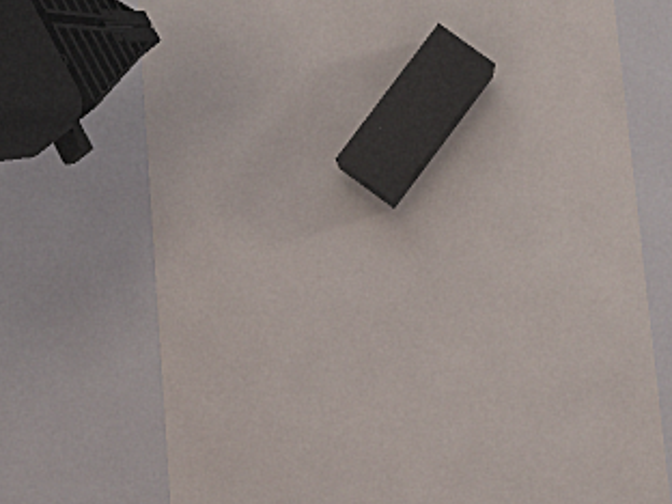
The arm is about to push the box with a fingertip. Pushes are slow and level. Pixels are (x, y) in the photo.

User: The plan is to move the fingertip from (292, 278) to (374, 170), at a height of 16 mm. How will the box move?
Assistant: It slides along with almost no turn.
